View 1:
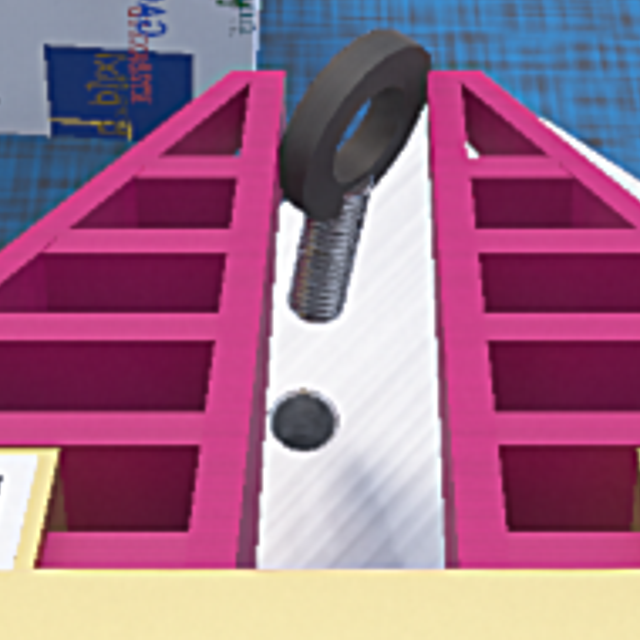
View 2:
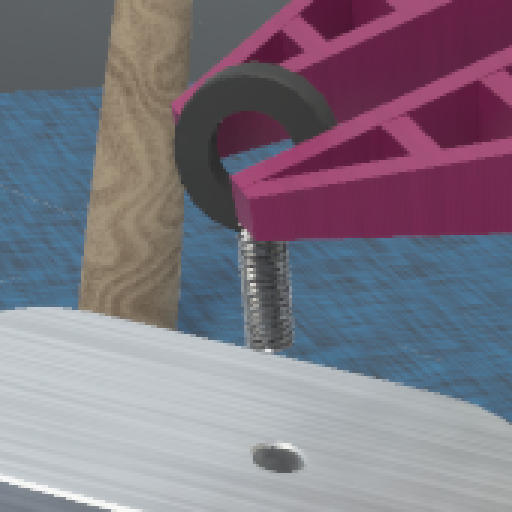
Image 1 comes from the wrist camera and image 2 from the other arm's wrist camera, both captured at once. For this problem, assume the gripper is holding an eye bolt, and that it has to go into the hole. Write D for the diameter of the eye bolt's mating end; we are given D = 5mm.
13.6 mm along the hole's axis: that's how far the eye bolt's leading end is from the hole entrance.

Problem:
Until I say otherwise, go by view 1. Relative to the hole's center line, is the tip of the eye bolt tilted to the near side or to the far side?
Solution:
Near side
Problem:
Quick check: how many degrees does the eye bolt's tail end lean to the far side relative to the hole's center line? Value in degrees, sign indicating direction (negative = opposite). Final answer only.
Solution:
+10
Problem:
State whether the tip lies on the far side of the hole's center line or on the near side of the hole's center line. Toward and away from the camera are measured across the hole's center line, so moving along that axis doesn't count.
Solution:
Far side
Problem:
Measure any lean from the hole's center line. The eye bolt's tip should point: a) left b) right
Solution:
b
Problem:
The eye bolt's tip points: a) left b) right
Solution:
a
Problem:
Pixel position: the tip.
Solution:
(315, 304)
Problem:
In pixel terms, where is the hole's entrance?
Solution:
(303, 420)
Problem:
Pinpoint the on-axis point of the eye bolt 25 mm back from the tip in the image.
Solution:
(366, 72)
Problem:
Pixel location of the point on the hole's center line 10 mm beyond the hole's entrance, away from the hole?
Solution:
(309, 357)
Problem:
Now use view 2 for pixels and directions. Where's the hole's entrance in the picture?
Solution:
(278, 456)
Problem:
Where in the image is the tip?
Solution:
(270, 343)
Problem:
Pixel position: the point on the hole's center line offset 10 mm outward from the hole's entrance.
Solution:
(291, 373)
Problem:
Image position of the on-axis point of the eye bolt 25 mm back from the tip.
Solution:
(251, 95)
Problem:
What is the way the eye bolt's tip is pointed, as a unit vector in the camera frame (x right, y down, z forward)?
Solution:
[0.11, 0.82, 0.57]
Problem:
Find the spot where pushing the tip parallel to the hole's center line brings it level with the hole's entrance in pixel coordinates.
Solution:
(253, 458)
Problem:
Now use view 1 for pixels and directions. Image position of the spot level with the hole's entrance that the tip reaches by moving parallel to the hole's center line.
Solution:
(307, 391)
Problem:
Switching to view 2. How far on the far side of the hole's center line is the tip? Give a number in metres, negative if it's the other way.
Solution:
-0.001
